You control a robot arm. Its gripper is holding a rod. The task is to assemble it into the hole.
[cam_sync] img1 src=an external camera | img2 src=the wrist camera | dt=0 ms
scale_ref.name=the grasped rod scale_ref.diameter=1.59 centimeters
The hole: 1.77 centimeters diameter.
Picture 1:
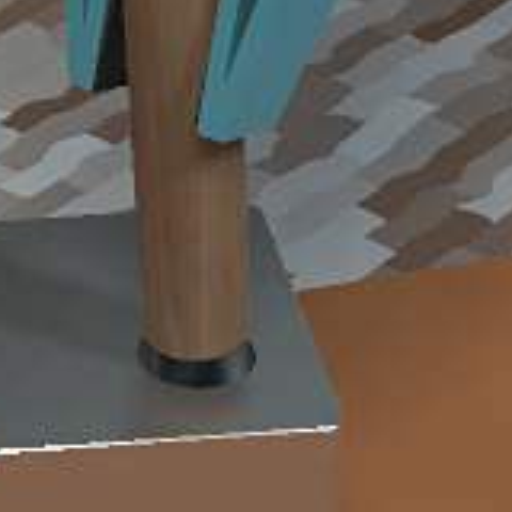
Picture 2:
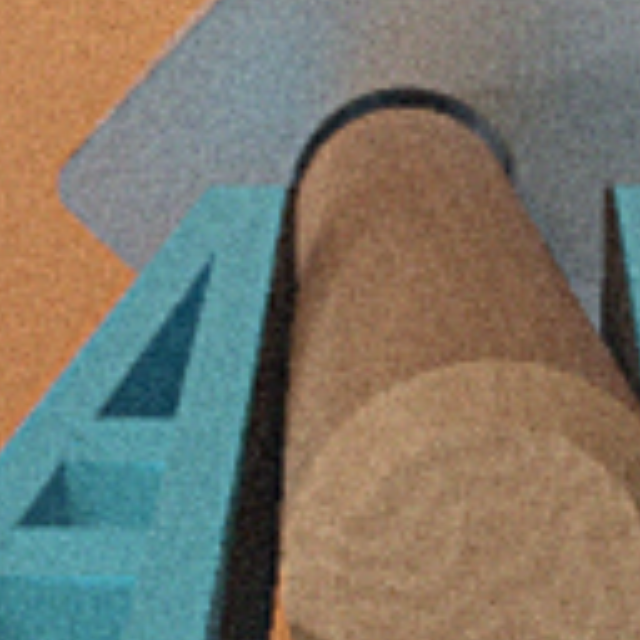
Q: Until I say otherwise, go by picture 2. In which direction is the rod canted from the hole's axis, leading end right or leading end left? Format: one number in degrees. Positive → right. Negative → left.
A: -4
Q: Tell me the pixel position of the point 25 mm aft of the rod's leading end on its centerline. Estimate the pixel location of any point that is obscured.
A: (420, 278)
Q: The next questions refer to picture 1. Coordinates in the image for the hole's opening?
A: (196, 354)
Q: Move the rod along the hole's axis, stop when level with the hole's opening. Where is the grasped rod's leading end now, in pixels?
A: (196, 354)
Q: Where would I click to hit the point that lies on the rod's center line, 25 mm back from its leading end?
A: (190, 195)
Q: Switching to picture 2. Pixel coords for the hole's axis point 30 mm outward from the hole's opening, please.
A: (395, 310)
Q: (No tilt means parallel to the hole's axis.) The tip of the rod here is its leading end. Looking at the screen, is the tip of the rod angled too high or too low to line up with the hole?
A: Too low
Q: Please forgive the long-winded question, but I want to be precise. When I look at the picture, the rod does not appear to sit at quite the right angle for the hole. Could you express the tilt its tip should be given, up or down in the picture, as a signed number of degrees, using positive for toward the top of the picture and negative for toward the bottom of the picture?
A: +4°
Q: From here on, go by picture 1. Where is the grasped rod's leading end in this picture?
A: (197, 338)
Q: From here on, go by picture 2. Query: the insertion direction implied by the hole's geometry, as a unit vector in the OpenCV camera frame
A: [0.00, -0.04, 1.00]
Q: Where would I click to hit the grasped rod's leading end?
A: (403, 211)
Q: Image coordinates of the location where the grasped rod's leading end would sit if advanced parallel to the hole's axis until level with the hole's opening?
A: (404, 202)
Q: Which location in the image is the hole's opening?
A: (405, 201)
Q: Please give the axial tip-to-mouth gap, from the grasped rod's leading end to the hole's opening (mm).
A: 2.9 mm
